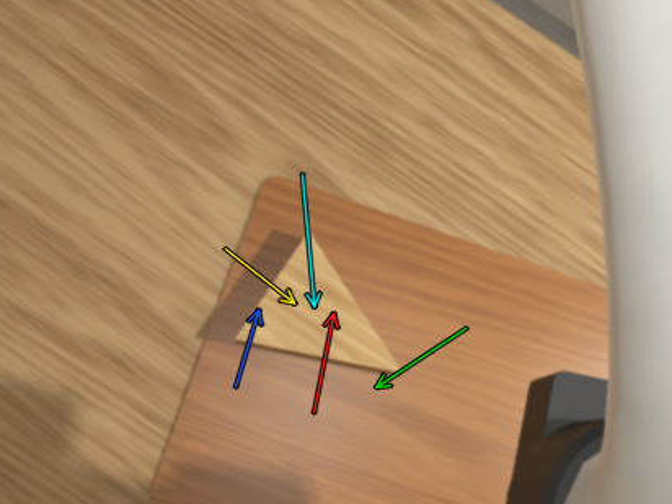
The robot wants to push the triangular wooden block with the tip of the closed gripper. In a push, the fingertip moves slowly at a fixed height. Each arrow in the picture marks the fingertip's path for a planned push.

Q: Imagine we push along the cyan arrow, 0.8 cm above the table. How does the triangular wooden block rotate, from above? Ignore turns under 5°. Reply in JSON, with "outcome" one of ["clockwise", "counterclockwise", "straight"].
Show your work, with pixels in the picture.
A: The push goes from [302, 174] to [314, 306].
In the picture, it goes mostly down.
The center of mass is at [314, 317].
The push's line passes through the center of mass.
Pushing down, through the center of mass, slides it with almost no turn.
Answer: {"outcome": "straight"}
